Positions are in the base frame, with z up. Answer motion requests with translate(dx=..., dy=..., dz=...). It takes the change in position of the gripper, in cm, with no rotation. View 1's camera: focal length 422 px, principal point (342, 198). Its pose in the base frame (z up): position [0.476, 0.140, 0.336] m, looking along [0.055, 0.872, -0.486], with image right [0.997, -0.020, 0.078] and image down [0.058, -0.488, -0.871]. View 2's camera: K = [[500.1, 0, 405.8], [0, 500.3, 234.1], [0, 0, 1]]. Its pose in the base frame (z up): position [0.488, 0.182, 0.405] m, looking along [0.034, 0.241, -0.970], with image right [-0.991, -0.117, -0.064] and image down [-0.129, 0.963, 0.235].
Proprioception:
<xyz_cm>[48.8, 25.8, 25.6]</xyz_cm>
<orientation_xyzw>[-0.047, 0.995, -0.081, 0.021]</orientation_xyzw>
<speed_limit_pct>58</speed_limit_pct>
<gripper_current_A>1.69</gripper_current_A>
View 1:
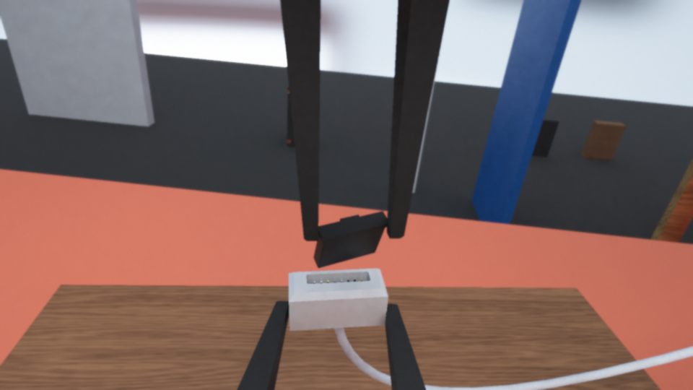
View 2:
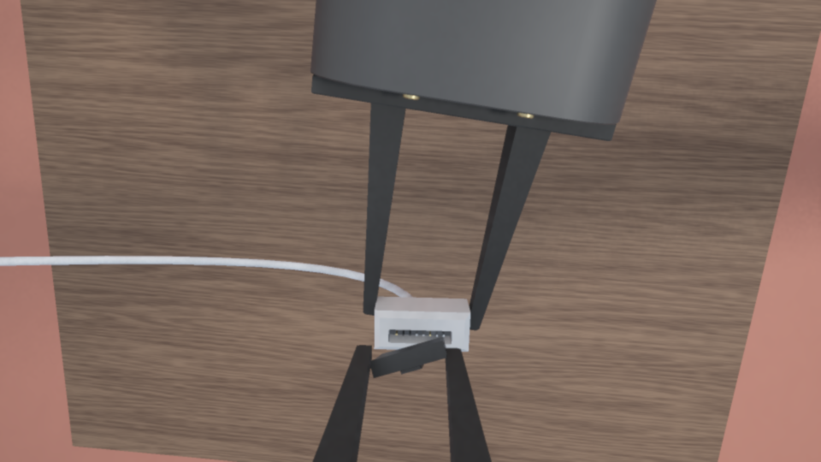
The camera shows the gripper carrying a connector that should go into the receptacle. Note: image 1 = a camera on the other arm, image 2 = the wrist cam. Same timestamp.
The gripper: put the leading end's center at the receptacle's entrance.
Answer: translate(dx=-0.2, dy=-0.2, dz=-0.9)
